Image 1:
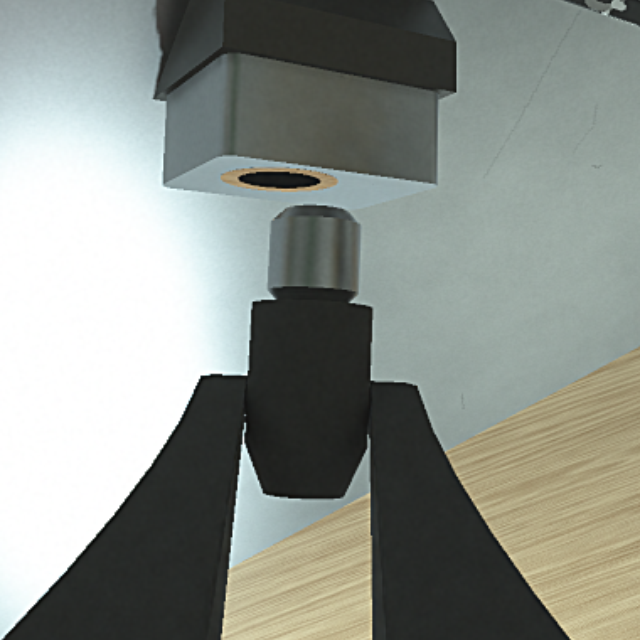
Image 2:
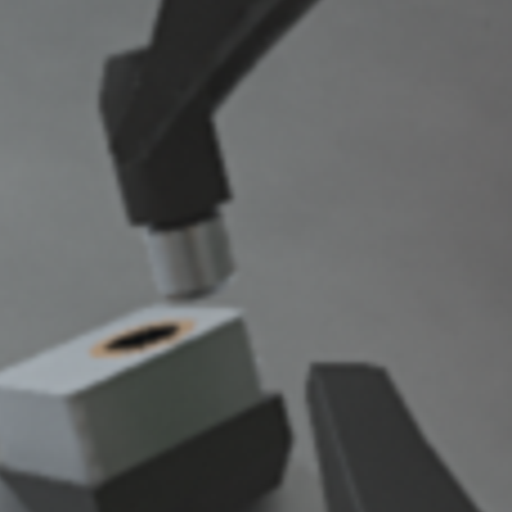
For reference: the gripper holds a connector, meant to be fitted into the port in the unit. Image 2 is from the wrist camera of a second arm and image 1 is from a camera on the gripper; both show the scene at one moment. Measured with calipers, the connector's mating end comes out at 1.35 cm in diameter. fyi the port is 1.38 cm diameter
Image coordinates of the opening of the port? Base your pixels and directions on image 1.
(279, 180)
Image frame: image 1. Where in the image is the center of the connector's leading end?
(316, 211)
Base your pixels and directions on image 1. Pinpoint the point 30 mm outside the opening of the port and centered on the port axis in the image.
(273, 362)
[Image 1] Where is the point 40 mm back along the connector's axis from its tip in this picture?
(303, 488)
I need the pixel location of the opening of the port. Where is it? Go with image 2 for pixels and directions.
(142, 338)
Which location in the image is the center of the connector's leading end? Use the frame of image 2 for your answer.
(201, 292)
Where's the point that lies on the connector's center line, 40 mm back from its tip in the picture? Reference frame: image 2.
(140, 54)
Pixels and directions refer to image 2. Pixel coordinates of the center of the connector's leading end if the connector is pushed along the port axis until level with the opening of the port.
(213, 337)
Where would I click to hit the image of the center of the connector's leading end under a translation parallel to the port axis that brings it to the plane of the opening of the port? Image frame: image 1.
(318, 158)
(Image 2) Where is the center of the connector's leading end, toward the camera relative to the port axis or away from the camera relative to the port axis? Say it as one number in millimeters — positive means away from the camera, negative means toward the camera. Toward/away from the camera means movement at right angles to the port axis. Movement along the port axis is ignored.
-13
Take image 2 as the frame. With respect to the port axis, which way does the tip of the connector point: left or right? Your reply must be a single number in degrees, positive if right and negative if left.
-1
